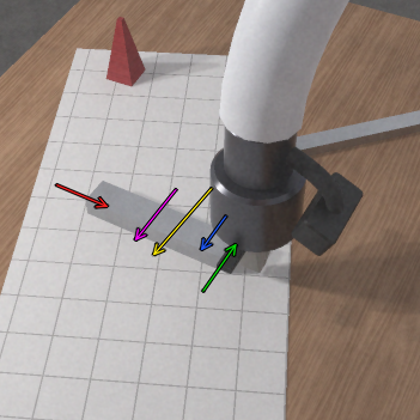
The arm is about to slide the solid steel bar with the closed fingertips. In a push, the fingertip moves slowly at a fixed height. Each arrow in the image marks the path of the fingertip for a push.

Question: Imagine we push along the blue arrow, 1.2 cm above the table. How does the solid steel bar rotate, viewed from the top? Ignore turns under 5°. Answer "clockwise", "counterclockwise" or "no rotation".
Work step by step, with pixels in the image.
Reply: The push goes from (225, 216) to (201, 249).
In the image, it goes mostly down.
The center of mass is at (163, 225).
The push's line passes right of the center of mass.
Pushing down, right of the center of mass, turns it clockwise.
Answer: clockwise
